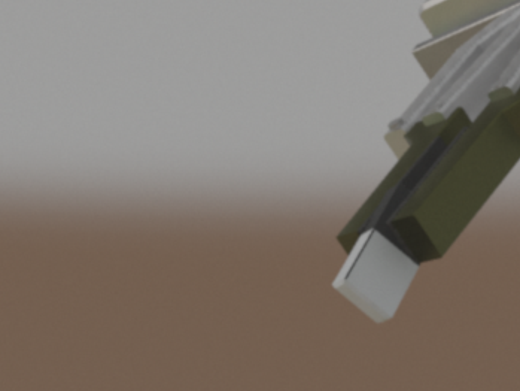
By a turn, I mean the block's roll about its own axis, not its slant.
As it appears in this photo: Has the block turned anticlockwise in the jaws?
yes
